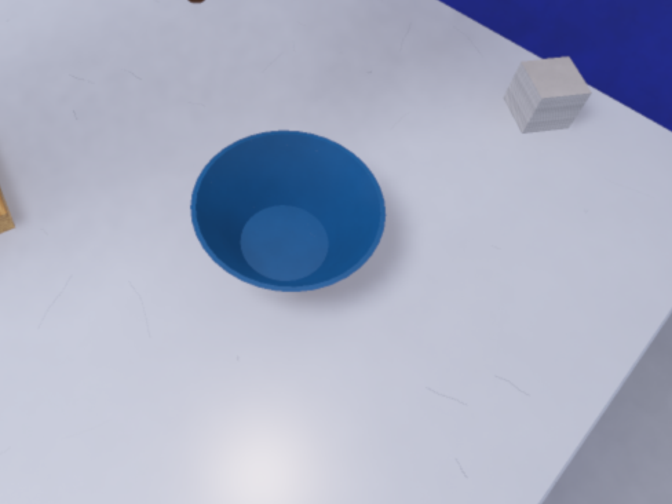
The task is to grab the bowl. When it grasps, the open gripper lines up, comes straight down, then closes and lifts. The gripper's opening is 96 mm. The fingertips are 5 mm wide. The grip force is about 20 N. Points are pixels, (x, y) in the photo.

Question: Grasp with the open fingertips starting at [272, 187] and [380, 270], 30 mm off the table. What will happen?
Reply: It swings in the fingers, since they grip too far from its center of mass.
